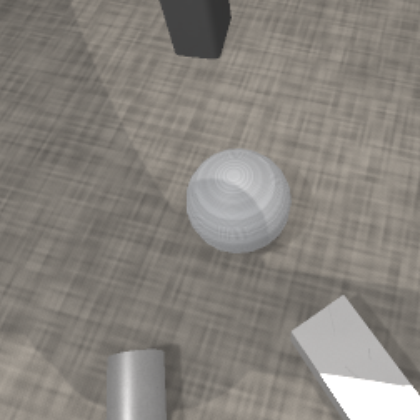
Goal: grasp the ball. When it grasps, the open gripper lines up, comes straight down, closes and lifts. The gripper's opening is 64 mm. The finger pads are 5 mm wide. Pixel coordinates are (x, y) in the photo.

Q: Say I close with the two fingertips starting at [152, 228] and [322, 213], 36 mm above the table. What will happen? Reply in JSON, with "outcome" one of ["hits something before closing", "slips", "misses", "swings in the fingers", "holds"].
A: {"outcome": "slips"}
